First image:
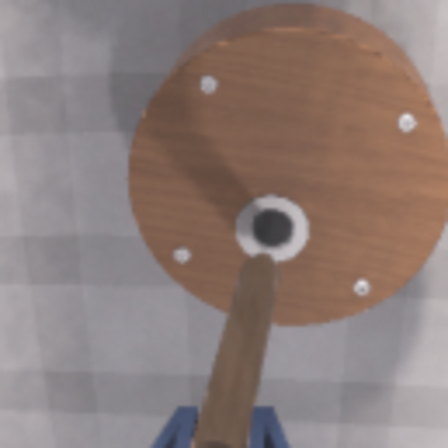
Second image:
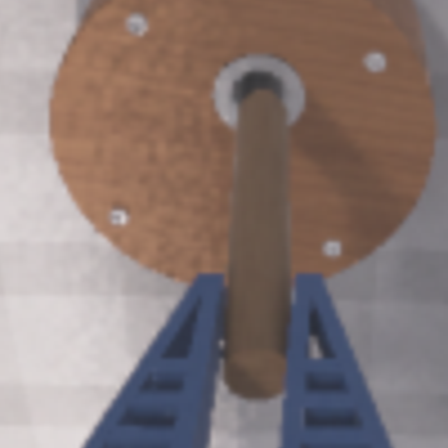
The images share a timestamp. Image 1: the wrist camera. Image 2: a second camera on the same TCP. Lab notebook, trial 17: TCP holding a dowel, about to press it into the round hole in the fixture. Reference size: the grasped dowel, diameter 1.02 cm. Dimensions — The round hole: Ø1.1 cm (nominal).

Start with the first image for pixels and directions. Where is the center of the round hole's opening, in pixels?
[271, 229]
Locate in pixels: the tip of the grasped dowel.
[263, 261]
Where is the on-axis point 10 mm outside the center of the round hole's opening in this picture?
[269, 246]
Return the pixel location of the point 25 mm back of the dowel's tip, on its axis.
[251, 309]
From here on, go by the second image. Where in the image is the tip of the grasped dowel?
[263, 101]
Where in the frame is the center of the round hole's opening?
[258, 96]
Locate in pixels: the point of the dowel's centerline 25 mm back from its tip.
[261, 166]
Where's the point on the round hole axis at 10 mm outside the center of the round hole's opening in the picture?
[255, 119]
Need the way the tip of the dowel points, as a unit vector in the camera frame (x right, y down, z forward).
[-0.06, -0.67, 0.74]
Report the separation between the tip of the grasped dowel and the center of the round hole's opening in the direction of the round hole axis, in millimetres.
11
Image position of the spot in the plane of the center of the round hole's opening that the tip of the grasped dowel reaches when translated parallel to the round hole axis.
[266, 77]
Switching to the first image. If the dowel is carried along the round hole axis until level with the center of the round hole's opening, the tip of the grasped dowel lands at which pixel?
[265, 244]
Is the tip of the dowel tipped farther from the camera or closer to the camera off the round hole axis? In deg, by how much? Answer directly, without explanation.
0 degrees
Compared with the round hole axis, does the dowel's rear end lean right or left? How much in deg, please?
3 degrees left
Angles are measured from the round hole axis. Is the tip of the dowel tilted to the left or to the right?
The tip is tilted to the right.
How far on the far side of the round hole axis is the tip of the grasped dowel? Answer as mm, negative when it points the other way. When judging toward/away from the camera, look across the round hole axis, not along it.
5
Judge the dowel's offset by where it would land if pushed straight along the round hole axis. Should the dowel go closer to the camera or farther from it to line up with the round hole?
Closer
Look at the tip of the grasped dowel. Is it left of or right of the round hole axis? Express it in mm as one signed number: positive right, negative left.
-1
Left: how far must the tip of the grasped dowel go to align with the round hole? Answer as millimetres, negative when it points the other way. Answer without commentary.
-1
